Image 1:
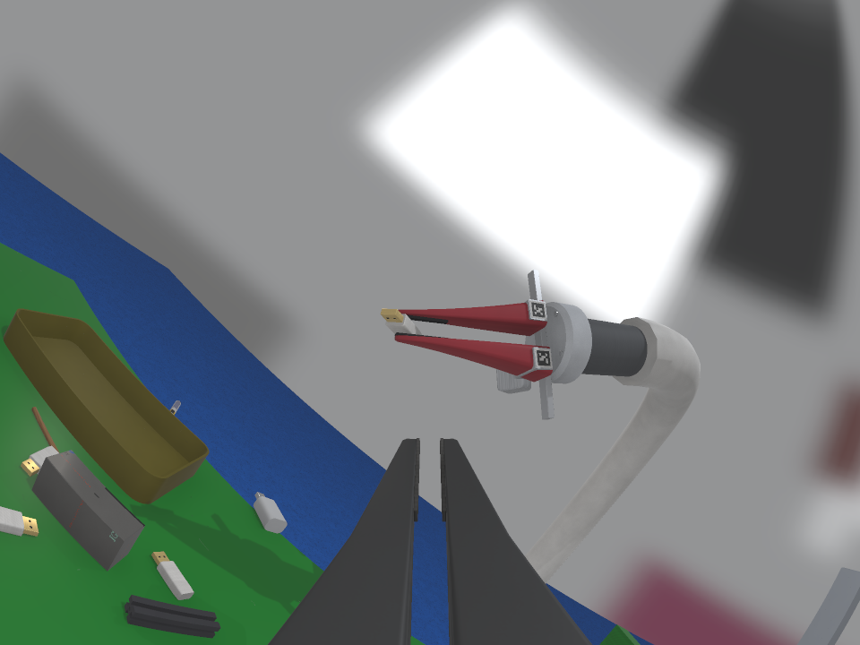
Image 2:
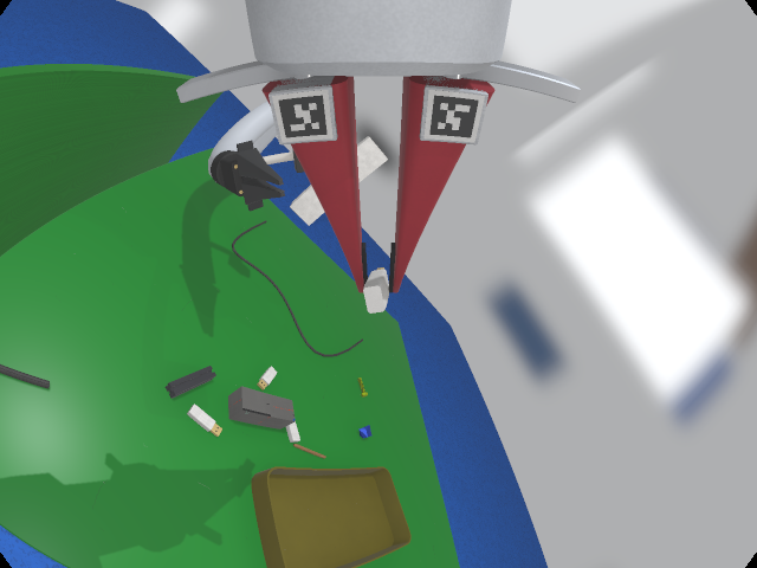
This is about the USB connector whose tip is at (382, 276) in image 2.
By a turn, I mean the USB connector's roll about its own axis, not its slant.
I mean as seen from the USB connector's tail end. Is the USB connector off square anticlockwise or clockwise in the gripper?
anticlockwise
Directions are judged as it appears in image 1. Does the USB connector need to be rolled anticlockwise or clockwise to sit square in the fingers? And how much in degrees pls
11° anticlockwise
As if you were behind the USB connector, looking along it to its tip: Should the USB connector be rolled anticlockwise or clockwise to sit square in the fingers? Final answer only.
clockwise
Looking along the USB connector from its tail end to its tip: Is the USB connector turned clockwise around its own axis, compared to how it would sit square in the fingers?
no
